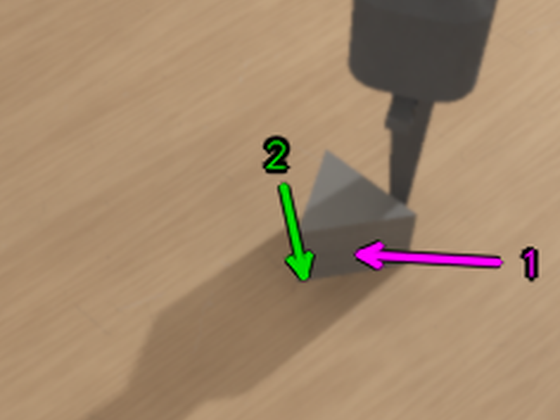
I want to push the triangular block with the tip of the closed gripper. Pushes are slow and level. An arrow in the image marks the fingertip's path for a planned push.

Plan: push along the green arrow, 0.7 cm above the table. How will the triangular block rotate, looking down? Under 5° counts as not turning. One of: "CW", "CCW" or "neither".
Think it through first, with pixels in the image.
The push goes from [283, 186] to [303, 275].
In the image, it goes mostly down.
The center of mass is at [344, 224]. Projected to the push's height, it's at [342, 241].
The push's line passes left of the center of mass.
Pushing down, left of the center of mass, turns it counterclockwise.
Answer: CCW
